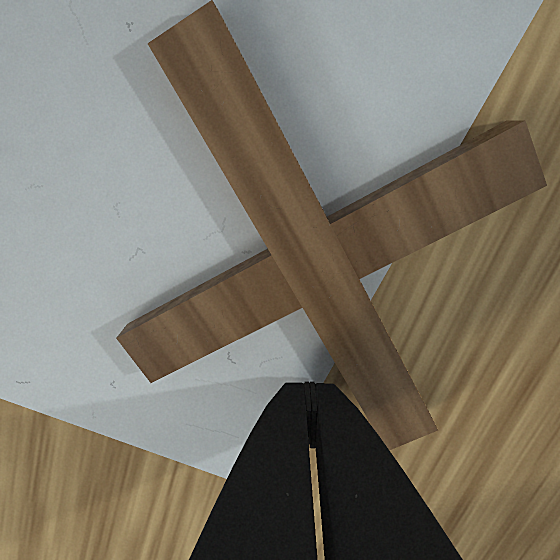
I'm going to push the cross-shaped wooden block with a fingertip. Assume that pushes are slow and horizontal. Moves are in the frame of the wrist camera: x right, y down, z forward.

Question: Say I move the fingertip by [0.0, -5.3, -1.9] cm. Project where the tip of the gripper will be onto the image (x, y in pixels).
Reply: [313, 247]

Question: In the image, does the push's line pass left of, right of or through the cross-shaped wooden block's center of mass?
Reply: Through it

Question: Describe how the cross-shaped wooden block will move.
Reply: It slides along with almost no turn.
